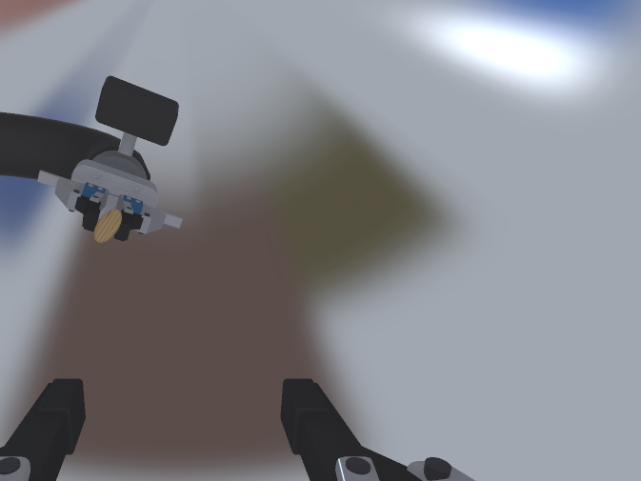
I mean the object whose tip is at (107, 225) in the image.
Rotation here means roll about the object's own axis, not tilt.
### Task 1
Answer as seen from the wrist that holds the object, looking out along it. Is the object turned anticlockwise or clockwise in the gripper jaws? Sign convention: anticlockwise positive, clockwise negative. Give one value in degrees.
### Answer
19
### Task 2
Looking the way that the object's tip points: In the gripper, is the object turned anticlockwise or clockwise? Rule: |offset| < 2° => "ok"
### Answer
Anticlockwise
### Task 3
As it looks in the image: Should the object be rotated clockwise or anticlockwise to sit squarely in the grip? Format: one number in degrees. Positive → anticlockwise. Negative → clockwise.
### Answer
19
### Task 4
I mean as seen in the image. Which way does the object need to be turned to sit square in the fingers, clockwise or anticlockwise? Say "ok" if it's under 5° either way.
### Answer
Anticlockwise
